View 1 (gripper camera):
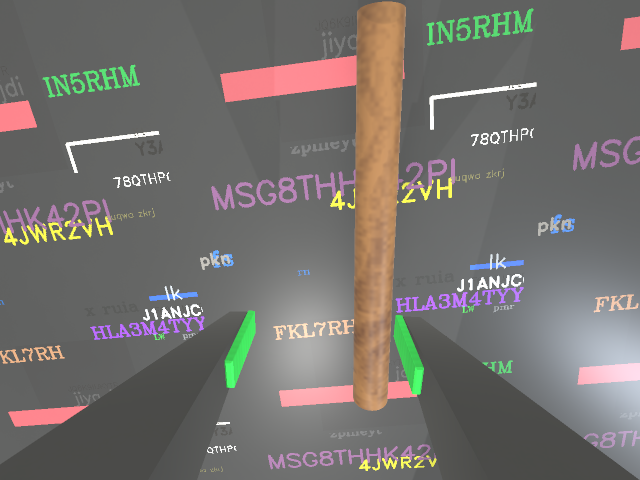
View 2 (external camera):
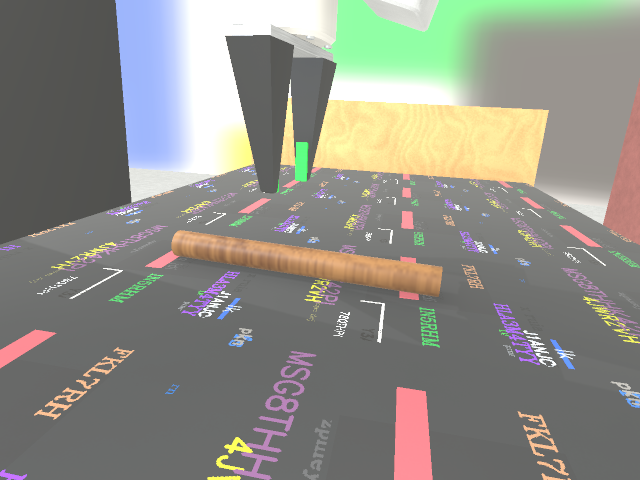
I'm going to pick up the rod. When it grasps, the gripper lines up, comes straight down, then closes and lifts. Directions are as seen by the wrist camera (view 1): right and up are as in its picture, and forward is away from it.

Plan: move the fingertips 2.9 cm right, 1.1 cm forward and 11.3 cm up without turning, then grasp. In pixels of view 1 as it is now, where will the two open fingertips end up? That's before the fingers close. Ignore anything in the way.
[338, 17] and [465, 18]

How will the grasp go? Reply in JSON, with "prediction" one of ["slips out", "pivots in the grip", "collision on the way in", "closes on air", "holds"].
{"prediction": "holds"}
